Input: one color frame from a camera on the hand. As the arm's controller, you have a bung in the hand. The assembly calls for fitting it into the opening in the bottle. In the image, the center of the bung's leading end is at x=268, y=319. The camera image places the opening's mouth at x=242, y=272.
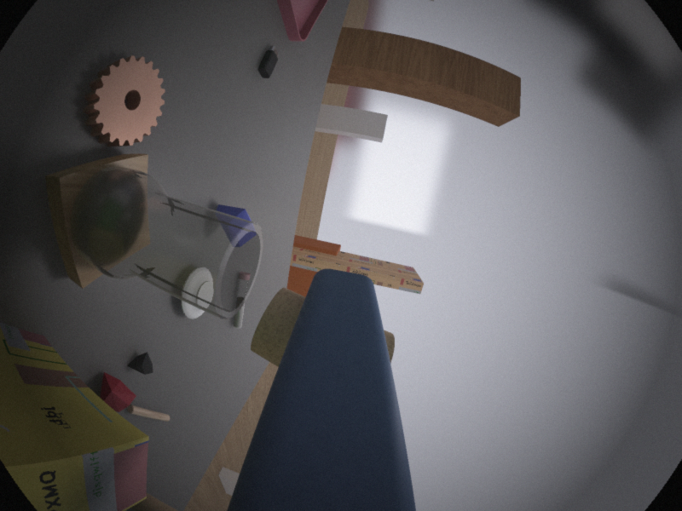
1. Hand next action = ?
Tilt the bung's tail end 8 degrees up in the image, pivoting on its leading end. Move the bung 13.4 mm up in the image and 9.5 mm toward the camera. Then slide it straight in.
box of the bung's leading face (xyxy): [250, 287, 285, 350]
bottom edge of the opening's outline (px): x=228, y=311
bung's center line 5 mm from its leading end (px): x=279, y=325
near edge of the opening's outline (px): x=227, y=262
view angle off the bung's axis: 80 degrees
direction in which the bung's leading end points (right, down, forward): [-0.90, -0.43, 0.03]
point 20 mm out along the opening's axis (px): x=292, y=289
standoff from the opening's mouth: 13.3 mm
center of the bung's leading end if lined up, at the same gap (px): x=275, y=283
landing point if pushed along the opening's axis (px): x=238, y=307
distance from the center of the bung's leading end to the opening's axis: 16.4 mm
